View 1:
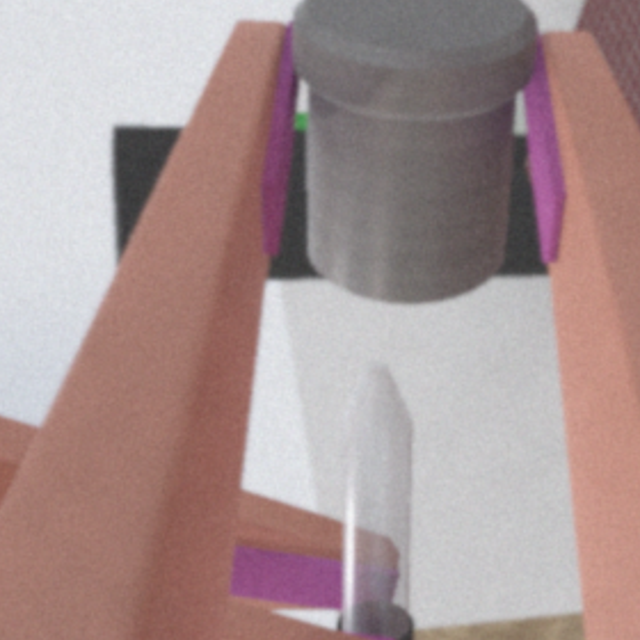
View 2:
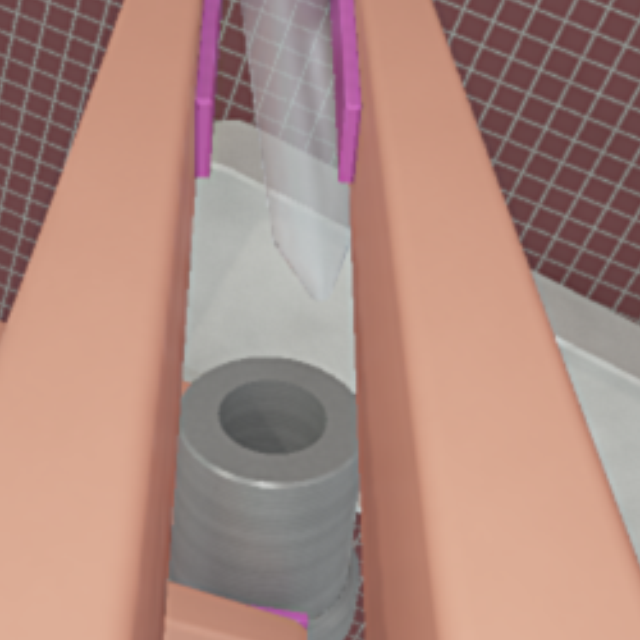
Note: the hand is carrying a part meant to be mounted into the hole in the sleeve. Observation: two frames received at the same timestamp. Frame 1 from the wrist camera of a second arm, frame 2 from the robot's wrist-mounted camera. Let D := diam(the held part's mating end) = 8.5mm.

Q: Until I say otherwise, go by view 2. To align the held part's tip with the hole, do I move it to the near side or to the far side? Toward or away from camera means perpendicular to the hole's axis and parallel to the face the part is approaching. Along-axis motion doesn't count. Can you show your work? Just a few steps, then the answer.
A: View 2: tip at [320, 294], hole at [272, 416]
View 1: tip at [378, 364], hole at [406, 249]
Let g be the gap along the axis, d the offset away from view 2's camera, and s the offset to the right in view 2
s ≈ 3.7 mm
In view 2 it looks 12.7 mm out along the axis: 0.75 g + 0.66 d - 0.01 s = 12.7
In view 1 it looks -2.8 mm across the axis (right is positive): 1.0 d - 0.08 s = -2.8
Solving: g = 19.2 mm, d = -2.5 mm
Answer: Far side

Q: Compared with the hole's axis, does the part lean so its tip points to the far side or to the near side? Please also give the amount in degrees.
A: 0 degrees

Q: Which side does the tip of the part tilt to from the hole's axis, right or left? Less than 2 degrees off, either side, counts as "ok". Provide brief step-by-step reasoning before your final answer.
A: Tip at [320, 294]
30 mm back along its center line: [290, 35]
If it were straight, that would be at [350, 38]
The difference has a component of 60.2 px left
At about 10.51 px/mm, that's 60.2 / 10.51 = 5.7 mm
Its back end leans asin(5.7 / 30) = 11° that way, so its tip points right
Answer: Right
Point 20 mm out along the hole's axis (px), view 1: [400, 391]
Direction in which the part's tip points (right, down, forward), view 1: [0.03, -0.95, -0.32]
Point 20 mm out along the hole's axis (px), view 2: [287, 269]
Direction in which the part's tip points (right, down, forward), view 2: [0.10, 0.90, 0.43]
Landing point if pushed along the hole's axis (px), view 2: [304, 435]
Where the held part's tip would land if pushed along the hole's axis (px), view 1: [382, 231]

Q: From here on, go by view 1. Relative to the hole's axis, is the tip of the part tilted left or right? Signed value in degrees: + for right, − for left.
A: -1
